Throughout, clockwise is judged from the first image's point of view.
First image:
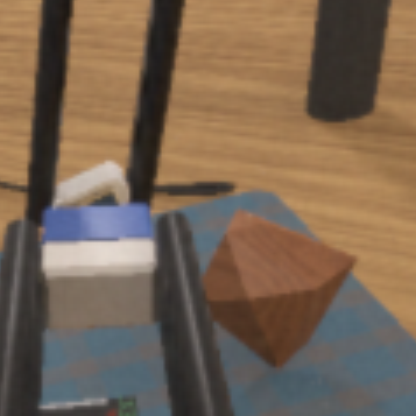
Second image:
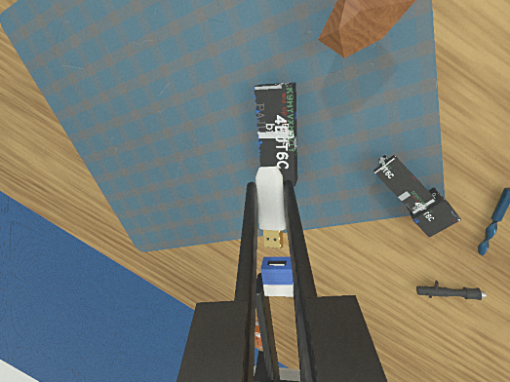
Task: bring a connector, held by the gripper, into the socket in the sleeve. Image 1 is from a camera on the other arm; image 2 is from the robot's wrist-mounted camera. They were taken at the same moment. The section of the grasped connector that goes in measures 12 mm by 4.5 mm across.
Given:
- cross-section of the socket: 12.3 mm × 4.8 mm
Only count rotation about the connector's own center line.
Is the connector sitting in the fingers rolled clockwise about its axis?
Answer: no
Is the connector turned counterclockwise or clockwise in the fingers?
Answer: counterclockwise
